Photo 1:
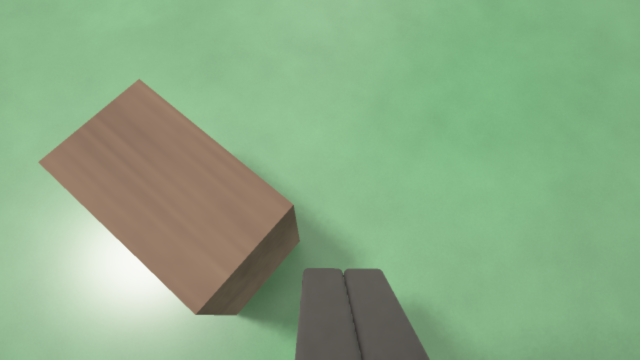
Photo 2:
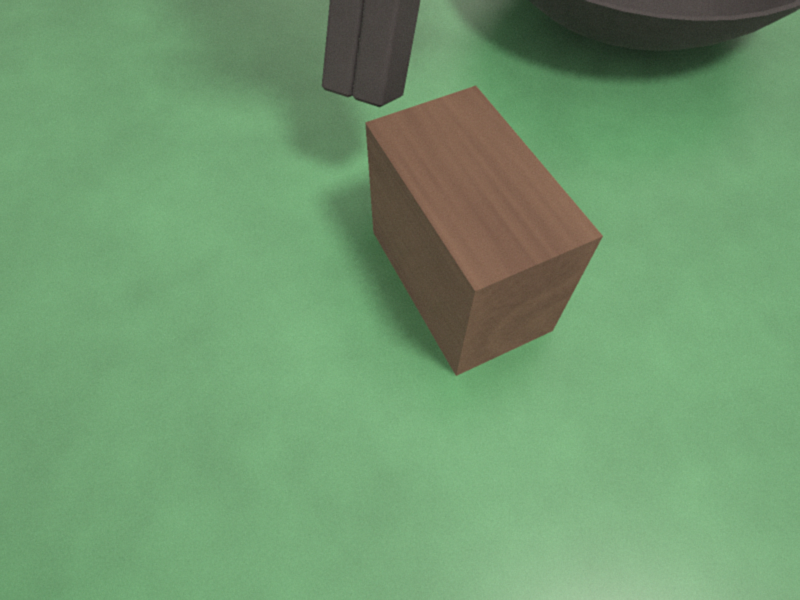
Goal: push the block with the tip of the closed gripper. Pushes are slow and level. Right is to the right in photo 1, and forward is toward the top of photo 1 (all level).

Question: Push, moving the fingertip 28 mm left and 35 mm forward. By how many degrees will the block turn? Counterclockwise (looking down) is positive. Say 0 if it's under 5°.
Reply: 19

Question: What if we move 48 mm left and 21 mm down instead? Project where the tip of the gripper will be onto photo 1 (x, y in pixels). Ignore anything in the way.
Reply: (216, 302)

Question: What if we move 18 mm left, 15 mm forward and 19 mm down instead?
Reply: (294, 263)

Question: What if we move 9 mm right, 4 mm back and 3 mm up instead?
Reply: (370, 313)

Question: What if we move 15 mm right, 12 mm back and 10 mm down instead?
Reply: (382, 338)
